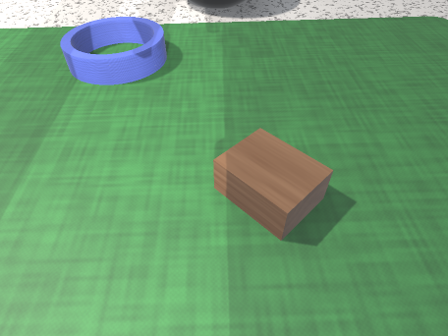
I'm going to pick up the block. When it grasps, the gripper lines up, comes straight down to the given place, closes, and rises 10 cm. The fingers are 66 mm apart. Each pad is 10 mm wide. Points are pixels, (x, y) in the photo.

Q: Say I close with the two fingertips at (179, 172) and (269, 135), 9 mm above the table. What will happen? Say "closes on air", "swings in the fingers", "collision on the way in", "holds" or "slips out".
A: slips out
